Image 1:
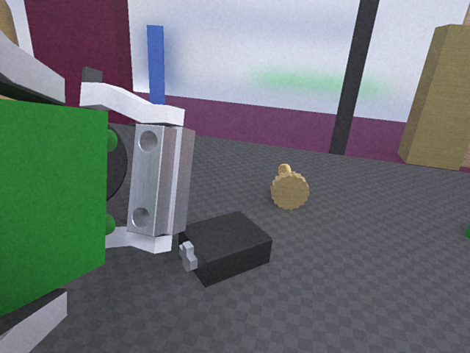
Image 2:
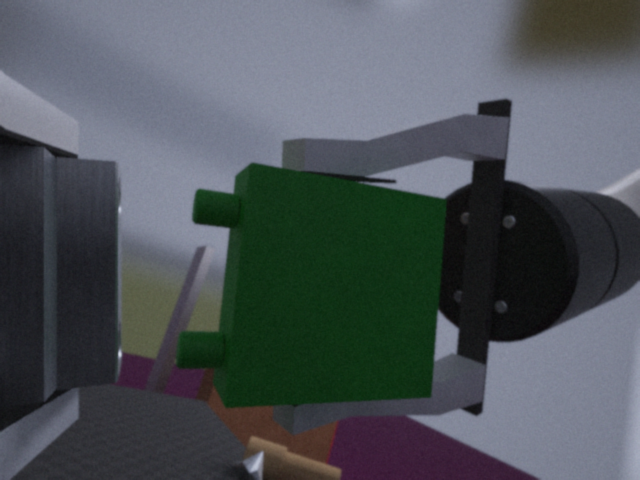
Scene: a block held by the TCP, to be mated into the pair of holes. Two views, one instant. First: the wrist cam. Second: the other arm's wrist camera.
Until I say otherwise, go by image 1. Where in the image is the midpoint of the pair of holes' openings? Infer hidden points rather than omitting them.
(144, 179)
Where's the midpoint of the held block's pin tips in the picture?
(108, 182)
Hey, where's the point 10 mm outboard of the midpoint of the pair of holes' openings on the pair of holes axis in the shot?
(128, 180)
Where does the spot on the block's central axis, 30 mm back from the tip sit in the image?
(34, 196)
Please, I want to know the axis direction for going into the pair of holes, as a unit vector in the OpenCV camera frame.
[0.32, -0.01, 0.95]
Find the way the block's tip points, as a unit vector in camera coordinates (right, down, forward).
[0.34, -0.12, 0.93]
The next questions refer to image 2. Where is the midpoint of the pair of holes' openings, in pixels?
(119, 269)
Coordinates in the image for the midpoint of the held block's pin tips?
(186, 276)
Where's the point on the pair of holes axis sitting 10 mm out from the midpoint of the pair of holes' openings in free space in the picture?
(166, 268)
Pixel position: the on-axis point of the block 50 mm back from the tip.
(374, 290)
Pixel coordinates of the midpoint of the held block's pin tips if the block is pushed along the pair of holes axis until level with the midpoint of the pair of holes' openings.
(118, 279)
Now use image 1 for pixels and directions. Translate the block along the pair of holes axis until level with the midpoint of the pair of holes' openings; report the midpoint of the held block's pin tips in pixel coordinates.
(132, 181)
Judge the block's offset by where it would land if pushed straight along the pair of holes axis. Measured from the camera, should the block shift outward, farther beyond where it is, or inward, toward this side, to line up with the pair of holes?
Inward
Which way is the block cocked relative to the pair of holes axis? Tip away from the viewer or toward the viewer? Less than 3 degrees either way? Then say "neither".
neither
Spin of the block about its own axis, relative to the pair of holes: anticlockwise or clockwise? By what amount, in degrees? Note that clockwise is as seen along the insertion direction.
Clockwise, 1 degree
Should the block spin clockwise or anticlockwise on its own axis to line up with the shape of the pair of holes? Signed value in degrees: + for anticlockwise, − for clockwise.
1
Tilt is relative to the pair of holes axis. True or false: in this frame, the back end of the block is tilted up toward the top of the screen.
False
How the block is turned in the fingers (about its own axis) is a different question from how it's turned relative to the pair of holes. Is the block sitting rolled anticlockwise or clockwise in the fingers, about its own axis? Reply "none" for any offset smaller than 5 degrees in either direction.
Clockwise
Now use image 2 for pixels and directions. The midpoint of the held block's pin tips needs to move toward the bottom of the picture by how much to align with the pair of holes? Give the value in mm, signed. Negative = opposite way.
-2
